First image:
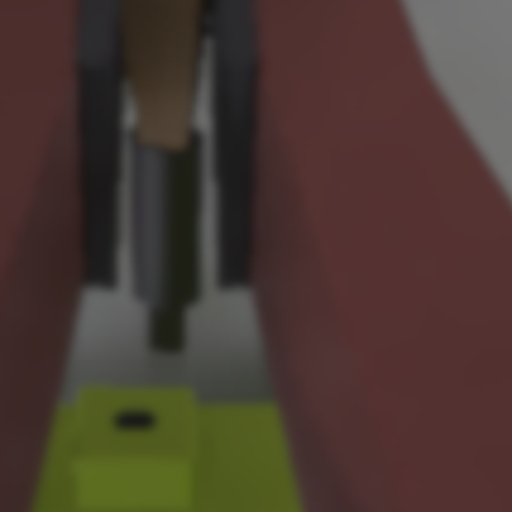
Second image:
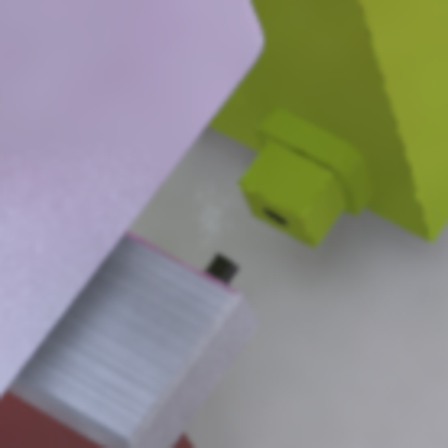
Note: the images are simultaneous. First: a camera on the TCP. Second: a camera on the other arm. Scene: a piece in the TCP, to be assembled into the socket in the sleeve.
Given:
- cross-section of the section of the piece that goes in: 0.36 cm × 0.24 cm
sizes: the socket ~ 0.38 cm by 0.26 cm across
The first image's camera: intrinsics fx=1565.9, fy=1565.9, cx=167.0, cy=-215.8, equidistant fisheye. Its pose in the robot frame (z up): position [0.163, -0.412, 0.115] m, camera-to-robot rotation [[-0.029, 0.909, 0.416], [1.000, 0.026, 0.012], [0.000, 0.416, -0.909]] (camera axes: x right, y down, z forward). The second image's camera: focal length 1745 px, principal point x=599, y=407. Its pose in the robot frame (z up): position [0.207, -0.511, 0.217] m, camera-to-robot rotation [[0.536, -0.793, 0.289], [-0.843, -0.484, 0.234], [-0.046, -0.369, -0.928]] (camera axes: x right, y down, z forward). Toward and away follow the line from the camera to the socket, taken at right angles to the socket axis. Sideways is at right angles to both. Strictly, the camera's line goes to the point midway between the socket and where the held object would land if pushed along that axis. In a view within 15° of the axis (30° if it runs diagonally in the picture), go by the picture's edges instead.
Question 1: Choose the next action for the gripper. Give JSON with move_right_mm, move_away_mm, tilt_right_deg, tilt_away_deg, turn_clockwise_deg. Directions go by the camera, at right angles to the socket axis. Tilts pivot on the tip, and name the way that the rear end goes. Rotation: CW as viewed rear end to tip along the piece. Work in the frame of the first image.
{"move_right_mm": -2.8, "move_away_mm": -2.1, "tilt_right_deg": 0, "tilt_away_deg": 0, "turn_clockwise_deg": -14}
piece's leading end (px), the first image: x=166, y=344
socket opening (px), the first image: x=134, y=420
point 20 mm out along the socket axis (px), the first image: x=131, y=254
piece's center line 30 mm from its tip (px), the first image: x=166, y=62
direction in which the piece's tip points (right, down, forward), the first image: [0.00, 0.91, 0.42]
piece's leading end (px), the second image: x=228, y=261
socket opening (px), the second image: x=275, y=217
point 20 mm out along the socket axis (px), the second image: x=185, y=341
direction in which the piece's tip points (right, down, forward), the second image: [0.51, -0.81, 0.30]
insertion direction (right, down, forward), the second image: [0.51, -0.81, 0.30]
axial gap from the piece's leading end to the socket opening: 7.5 mm
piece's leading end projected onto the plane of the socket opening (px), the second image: x=261, y=215
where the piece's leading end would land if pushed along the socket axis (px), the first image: x=166, y=403

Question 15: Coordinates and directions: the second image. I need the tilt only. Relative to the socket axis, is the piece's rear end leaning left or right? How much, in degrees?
Can't tell exactly from this view: somewhere between 16° left and 12° right. I'd look again from closer, or from another side.
